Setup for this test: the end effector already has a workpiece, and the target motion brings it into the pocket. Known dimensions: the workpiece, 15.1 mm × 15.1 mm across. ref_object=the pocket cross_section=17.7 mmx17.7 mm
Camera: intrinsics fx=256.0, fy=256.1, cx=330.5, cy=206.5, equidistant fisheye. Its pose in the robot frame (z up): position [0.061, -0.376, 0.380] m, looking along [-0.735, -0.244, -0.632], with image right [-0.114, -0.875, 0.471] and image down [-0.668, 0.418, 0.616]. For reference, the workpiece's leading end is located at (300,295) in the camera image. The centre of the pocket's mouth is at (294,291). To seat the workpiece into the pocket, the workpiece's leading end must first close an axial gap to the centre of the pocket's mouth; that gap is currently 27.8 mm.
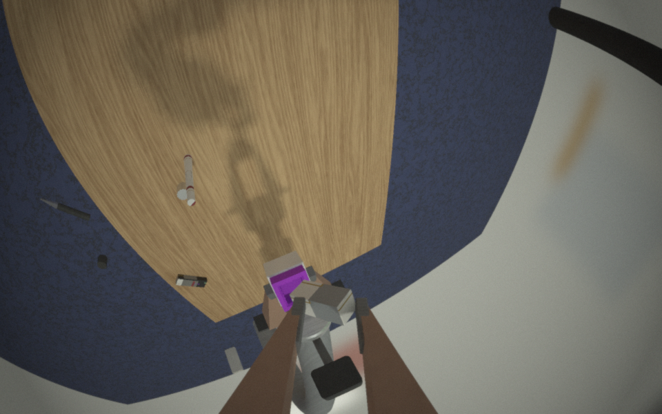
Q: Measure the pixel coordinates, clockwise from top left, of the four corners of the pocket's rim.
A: (279,287), (301,278), (309,296), (288,305)
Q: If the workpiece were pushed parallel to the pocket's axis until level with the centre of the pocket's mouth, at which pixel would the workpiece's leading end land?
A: (291,276)
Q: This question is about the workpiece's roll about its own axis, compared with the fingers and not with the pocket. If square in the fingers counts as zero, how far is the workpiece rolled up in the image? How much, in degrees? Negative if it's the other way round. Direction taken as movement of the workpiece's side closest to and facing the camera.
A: -29
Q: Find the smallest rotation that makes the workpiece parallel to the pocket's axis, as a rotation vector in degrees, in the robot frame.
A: [-30, 3, 17]
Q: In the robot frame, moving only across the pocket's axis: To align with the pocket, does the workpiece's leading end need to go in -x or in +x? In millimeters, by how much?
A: -x, 11.8 mm
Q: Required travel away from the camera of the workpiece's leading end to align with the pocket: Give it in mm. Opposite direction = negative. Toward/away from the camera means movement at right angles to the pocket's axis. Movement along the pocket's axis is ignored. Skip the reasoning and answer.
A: 13.7
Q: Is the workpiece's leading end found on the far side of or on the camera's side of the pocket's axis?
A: Camera's side
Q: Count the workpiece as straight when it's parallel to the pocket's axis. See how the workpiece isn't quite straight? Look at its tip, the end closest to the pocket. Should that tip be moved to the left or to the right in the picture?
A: Right
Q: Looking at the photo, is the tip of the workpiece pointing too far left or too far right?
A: It's pointing too far left.
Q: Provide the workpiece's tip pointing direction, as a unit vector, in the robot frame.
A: [-0.36, 0.56, -0.74]
